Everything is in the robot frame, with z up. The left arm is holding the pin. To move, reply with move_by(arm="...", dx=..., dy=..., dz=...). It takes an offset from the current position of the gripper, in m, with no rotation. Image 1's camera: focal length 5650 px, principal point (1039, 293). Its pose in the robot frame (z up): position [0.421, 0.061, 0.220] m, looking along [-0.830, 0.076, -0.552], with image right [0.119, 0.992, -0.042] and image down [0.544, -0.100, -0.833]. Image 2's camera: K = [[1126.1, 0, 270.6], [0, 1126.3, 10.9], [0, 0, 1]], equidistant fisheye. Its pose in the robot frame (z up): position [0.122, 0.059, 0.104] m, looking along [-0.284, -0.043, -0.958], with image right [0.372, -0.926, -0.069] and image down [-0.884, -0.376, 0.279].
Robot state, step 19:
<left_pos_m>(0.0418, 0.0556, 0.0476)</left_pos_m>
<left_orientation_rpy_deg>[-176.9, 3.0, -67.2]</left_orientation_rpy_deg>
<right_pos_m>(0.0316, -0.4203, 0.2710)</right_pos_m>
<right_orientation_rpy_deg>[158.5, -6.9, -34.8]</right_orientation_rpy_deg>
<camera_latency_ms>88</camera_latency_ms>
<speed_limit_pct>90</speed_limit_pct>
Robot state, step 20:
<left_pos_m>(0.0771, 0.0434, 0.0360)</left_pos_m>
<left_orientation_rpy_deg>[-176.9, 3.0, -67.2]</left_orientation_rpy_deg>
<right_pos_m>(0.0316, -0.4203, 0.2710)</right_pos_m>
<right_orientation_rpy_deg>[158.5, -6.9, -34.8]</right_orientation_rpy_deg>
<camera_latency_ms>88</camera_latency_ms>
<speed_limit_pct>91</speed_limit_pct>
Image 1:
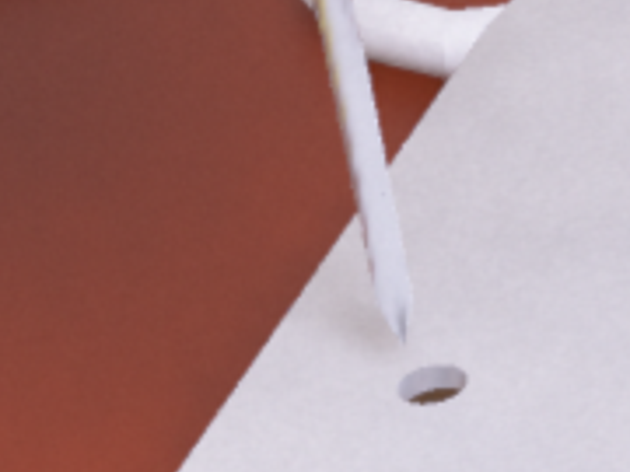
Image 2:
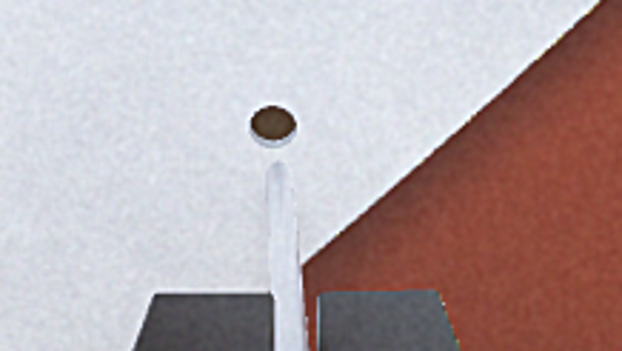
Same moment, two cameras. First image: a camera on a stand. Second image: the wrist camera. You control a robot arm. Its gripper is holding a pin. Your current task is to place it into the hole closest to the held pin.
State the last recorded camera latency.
88 ms
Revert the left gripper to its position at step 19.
move_by(arm="left", dx=-0.0353, dy=0.0122, dz=0.0116)
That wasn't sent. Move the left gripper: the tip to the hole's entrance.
move_by(arm="left", dx=0.0026, dy=0.0018, dz=-0.0023)
